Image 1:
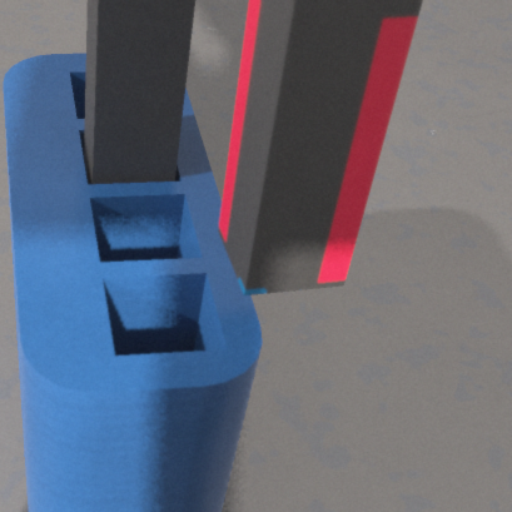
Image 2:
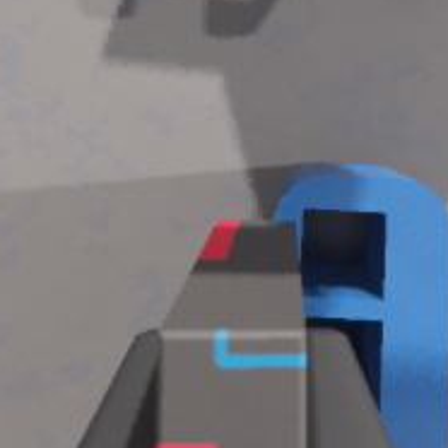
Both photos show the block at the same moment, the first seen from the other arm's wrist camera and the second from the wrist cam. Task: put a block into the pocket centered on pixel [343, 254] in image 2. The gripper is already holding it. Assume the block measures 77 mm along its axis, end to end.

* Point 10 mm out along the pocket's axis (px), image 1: (169, 260)
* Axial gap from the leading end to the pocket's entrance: 8 mm
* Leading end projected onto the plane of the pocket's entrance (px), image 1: (268, 302)
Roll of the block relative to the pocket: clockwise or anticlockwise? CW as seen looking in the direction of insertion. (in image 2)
Anticlockwise
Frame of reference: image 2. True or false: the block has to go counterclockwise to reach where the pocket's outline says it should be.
False.
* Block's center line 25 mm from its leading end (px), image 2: (251, 290)
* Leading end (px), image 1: (278, 260)
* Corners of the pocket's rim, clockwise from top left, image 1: (102, 277), (206, 272), (227, 349), (115, 356)
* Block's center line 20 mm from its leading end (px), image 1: (303, 135)
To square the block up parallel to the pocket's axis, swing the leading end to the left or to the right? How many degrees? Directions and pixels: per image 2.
Right, 0.8 degrees
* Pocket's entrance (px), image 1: (162, 312)
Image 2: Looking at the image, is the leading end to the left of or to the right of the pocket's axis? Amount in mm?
Left, 16 mm
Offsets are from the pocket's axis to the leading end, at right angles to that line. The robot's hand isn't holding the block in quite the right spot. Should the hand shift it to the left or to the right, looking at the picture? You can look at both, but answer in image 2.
It should shift it to the right.
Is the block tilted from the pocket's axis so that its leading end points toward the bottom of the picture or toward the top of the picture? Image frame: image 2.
Up
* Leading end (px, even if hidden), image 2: (256, 260)
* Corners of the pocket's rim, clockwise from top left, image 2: (303, 208), (387, 212), (383, 300), (298, 296)
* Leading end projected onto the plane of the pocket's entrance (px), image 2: (258, 254)
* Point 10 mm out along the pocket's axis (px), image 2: (346, 262)
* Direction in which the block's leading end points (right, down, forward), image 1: [-0.02, 0.68, 0.73]
